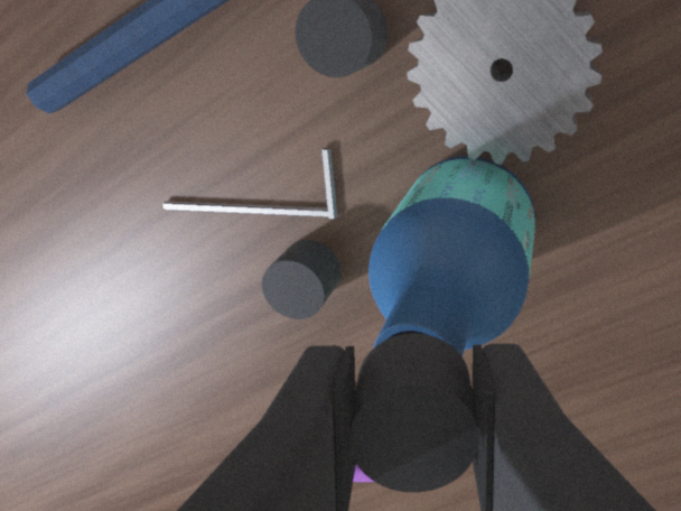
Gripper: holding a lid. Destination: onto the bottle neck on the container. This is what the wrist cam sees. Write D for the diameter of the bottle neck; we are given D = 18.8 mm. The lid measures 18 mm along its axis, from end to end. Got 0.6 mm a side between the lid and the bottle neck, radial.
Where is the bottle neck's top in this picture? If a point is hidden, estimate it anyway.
(414, 361)

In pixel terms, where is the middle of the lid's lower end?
(413, 382)

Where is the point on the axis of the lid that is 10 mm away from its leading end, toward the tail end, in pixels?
(414, 412)

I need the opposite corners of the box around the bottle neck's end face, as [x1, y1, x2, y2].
[372, 323, 458, 398]

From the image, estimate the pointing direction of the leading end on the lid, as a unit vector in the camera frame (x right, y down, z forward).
[-0.02, -0.33, 0.94]

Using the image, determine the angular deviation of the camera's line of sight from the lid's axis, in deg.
34

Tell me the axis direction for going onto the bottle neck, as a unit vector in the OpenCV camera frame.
[0.20, -0.39, 0.90]

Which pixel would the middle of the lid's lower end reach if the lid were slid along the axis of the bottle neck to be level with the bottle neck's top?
(420, 363)

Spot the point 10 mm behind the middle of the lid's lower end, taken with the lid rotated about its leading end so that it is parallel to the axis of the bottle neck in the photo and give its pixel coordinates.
(402, 414)

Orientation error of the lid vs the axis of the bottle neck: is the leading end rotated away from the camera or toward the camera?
away

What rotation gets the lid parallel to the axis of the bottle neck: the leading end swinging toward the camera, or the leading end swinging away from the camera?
toward

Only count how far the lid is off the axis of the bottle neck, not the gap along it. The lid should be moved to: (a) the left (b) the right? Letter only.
a

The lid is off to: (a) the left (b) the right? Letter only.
b

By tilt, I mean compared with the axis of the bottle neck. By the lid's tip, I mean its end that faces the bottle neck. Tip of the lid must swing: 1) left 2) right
2

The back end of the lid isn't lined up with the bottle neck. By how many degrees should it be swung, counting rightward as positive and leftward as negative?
-11°
